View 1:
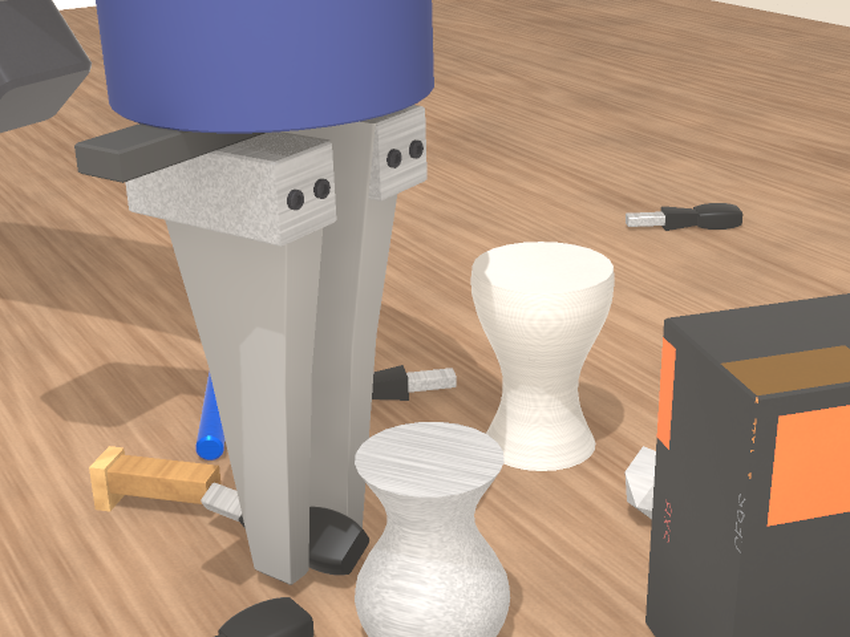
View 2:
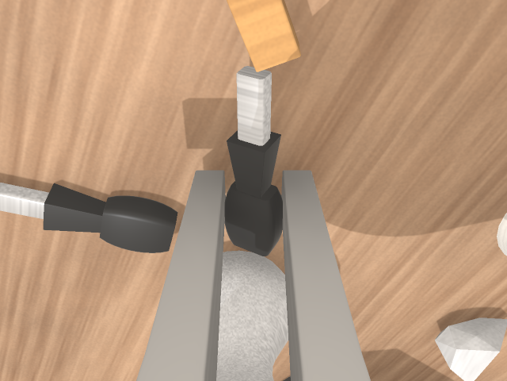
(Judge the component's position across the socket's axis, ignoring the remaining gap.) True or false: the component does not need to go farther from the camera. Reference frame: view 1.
False
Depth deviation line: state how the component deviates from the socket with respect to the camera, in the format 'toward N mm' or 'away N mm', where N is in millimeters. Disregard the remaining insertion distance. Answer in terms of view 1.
toward 5 mm
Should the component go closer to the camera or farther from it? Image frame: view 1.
Farther
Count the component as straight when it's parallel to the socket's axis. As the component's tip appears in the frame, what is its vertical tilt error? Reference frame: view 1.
Tip tilted up
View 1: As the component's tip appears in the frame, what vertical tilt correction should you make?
Tip tilted down
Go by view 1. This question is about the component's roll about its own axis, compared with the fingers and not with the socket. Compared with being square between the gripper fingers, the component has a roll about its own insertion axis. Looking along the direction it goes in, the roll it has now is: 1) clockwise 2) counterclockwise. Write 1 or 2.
2
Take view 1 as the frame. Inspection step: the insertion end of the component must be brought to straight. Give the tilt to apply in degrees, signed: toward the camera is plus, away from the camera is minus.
18°
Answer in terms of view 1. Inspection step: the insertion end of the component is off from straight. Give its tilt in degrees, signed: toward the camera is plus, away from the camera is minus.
-18°
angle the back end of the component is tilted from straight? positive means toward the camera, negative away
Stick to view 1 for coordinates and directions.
+18°
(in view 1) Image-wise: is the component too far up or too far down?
Too far down
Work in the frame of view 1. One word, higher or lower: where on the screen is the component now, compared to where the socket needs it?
lower
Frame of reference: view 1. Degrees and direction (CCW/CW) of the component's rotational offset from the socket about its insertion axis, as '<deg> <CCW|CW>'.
29 CCW
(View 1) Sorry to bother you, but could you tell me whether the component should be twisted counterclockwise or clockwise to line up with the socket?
Clockwise
